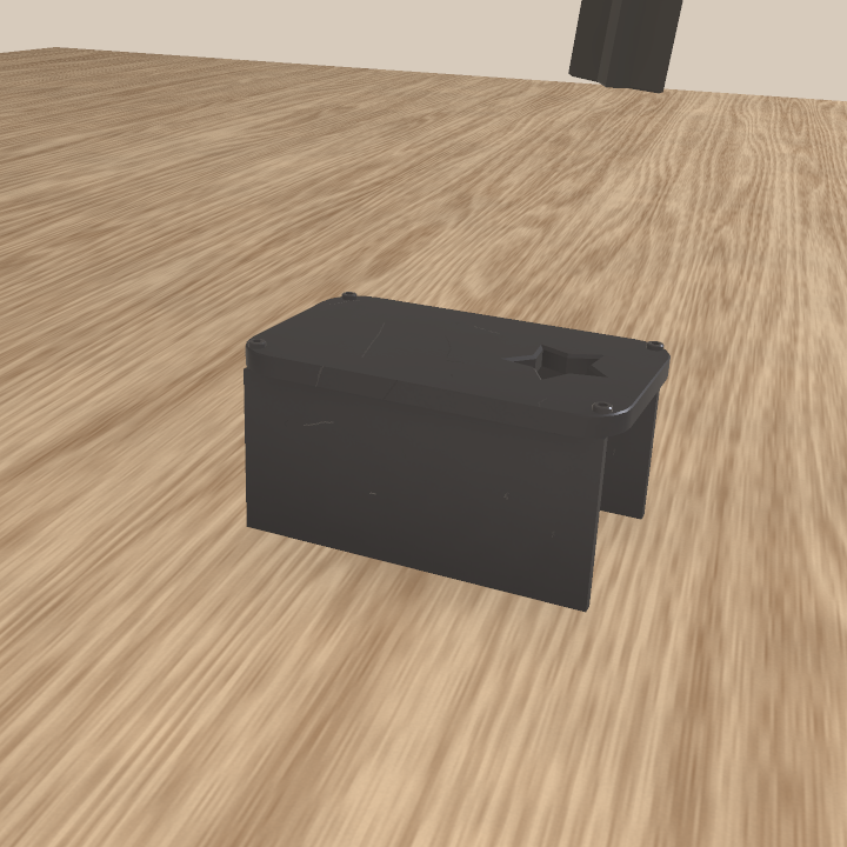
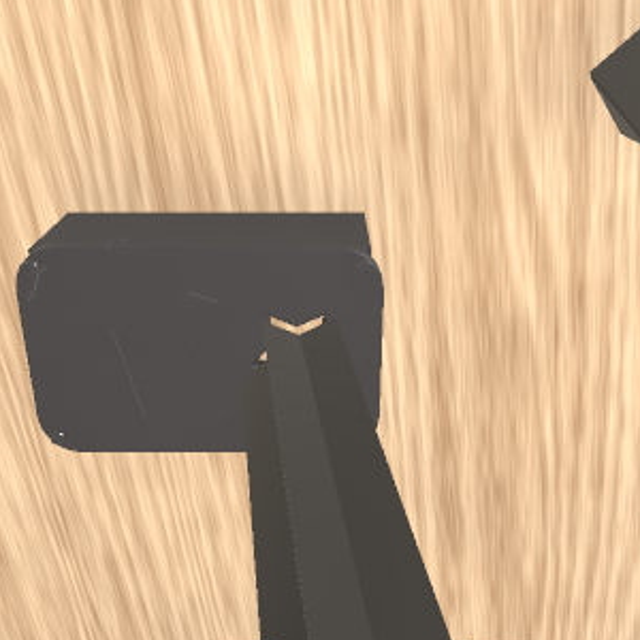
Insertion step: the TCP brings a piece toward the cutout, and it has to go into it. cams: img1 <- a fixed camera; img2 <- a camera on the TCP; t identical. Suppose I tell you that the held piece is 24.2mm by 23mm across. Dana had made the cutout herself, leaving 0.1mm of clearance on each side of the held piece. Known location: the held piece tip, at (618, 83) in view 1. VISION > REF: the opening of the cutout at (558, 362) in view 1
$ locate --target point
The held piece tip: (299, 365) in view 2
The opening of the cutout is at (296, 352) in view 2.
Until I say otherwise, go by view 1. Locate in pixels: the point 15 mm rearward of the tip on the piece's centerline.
(631, 20)

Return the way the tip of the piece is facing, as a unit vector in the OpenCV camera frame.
[-0.13, 0.90, 0.42]

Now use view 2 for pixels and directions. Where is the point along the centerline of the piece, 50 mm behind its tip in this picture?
(326, 487)

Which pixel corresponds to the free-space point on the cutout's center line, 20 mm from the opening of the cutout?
(294, 380)

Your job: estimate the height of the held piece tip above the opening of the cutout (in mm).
66 mm

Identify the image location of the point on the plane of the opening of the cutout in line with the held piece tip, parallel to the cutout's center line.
(304, 272)

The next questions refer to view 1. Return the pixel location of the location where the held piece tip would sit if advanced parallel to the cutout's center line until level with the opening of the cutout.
(593, 339)

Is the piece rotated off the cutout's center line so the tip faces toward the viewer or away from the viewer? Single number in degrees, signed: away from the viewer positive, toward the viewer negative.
2

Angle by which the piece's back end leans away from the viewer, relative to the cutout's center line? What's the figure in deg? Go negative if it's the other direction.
-2

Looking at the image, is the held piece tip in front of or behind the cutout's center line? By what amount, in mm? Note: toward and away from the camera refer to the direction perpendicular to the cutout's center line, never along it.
Behind, 22 mm

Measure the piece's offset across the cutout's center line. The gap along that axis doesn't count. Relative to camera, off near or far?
Far

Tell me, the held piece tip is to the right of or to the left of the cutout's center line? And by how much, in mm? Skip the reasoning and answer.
Right, 8 mm

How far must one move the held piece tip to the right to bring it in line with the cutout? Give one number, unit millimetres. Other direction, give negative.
-8

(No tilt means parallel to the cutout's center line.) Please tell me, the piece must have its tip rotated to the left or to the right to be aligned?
To the right.

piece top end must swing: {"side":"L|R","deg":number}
{"side":"L","deg":6}

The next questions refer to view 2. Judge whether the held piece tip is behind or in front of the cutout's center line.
In front

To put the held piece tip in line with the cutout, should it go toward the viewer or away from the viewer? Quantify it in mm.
Away, 23 mm
